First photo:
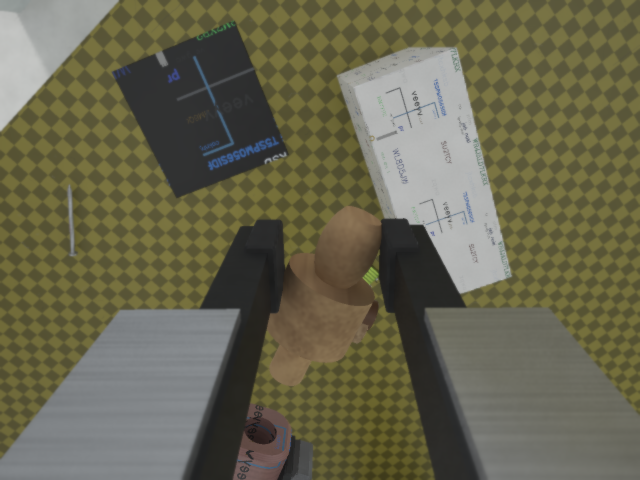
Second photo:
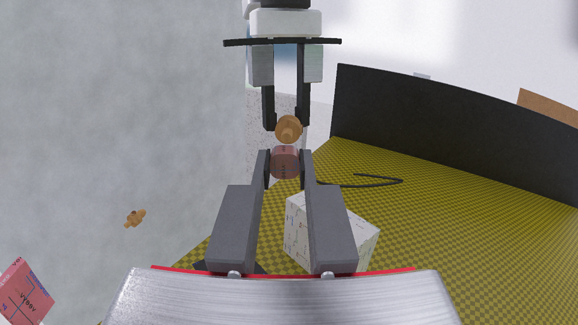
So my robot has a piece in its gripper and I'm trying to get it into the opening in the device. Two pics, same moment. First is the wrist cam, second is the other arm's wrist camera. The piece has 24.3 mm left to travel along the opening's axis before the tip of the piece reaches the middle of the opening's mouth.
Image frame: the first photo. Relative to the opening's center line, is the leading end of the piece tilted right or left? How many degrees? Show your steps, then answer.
Leading end at (285, 373)
30 mm back along its center line: (331, 279)
If it were straight, that would be at (323, 278)
The difference has a component of 7.9 px right
At about 4.15 px/mm, that's 7.9 / 4.15 = 1.9 mm
Its back end leans asin(1.9 / 30) = 4° that way, so its leading end points left
So: left, 4 degrees
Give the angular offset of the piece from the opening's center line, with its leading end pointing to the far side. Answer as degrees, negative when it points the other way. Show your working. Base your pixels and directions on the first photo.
Leading end at (285, 373)
30 mm back along its center line: (331, 279)
If it were straight, that would be at (323, 278)
The difference has a component of 2.2 px to the far side
At about 1.8 px/mm, that's 2.2 / 1.8 = 1.2 mm
Its back end leans asin(1.2 / 30) = 2° that way, so its leading end points to the near side
So: -2
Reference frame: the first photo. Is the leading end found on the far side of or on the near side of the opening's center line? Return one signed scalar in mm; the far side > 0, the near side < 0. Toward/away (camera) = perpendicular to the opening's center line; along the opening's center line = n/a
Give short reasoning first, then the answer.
The first photo: leading end at (285, 373), opening at (260, 430)
The second photo: leading end at (286, 138), opening at (286, 155)
Let g be the gap along the axis, d the offset away from the first photo's camera, and s the offset to the right in the first photo
s ≈ 0.5 mm
In the first photo it looks 15.0 mm out along the axis: 0.72 g + 0.7 d = 15.0
In the second photo it looks 14.2 mm out along the axis: 0.46 g - 0.88 d + 0.16 s = 14.2
Solving: g = 24.2 mm, d = -3.4 mm
So: -3.4
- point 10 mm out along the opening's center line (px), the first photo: (270, 404)
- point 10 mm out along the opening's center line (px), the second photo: (286, 149)
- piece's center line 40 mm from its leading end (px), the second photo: (289, 123)
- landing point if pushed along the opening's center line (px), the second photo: (285, 151)
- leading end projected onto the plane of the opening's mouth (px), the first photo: (258, 439)
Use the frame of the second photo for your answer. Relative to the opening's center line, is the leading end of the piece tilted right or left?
left
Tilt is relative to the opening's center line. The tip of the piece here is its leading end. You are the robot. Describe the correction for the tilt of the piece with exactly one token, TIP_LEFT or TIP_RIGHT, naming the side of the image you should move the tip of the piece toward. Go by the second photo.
TIP_RIGHT
